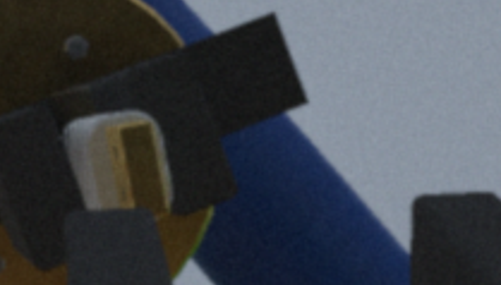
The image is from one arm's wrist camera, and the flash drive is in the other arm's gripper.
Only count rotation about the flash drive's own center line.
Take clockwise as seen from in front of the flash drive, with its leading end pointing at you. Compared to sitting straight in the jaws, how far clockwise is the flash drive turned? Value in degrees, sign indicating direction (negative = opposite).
10
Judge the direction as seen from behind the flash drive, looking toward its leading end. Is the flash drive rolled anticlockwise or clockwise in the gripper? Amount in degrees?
anticlockwise, 10 deg
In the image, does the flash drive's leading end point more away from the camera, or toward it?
toward
